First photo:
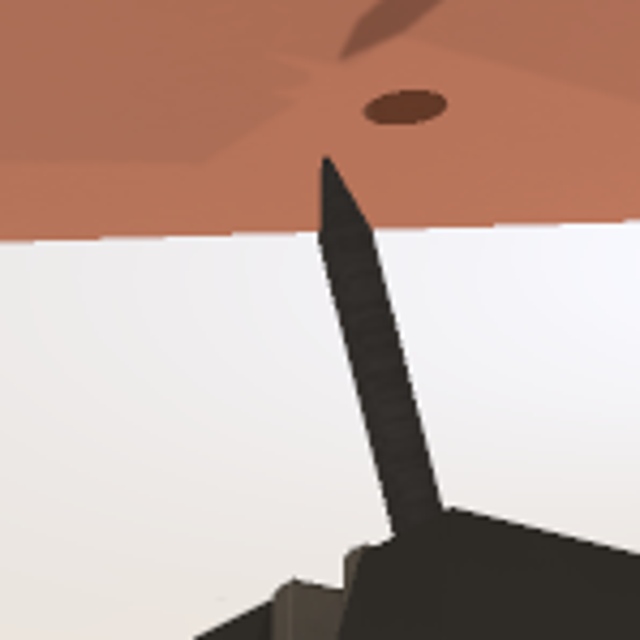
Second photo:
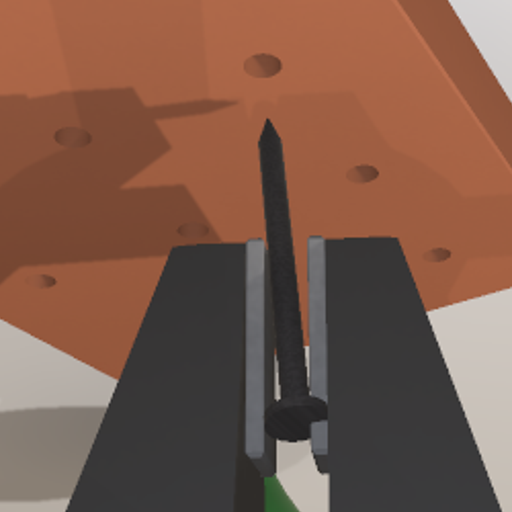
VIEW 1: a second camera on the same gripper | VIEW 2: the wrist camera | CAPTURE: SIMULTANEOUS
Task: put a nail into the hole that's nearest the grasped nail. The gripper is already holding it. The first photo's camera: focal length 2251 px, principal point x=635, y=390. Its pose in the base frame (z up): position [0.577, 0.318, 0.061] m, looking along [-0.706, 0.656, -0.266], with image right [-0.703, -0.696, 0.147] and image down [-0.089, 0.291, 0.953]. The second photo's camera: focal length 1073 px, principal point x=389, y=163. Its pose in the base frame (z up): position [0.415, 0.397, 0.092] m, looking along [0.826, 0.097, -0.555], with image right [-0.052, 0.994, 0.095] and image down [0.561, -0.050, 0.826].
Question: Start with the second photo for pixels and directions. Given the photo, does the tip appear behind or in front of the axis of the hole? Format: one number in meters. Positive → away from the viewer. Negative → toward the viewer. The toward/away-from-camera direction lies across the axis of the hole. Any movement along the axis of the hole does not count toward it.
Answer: 0.0052

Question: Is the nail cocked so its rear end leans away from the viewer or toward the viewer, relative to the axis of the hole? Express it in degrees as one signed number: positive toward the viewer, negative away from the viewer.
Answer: 12

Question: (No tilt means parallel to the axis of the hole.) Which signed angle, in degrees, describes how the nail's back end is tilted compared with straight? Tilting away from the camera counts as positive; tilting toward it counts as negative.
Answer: -12°

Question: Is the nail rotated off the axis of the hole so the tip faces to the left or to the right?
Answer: left

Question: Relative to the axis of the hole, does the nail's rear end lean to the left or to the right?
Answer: right

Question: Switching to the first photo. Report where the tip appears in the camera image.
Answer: x=325, y=157

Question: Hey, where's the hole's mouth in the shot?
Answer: x=405, y=108

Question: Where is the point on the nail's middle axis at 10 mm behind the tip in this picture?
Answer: x=377, y=360

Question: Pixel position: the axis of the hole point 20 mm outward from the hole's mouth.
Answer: x=456, y=499

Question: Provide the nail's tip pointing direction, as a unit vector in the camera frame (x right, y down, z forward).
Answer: [-0.26, -0.96, 0.09]

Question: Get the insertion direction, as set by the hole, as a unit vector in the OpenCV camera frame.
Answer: [-0.15, -0.95, 0.27]

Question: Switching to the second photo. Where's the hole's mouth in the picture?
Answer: x=262, y=66

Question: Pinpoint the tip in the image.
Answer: x=267, y=119

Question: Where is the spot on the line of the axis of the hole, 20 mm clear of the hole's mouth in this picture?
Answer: x=268, y=222

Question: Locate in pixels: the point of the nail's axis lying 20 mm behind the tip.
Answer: x=281, y=254

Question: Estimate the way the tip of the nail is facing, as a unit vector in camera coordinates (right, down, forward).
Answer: [-0.14, -0.70, 0.70]

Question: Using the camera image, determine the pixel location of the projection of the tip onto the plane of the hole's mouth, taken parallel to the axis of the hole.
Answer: x=266, y=95

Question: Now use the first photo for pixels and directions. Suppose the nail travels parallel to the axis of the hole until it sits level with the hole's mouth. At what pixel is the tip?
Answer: x=317, y=90

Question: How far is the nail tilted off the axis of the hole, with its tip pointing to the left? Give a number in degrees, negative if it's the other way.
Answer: 7

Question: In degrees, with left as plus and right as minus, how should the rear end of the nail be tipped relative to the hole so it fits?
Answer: +7°
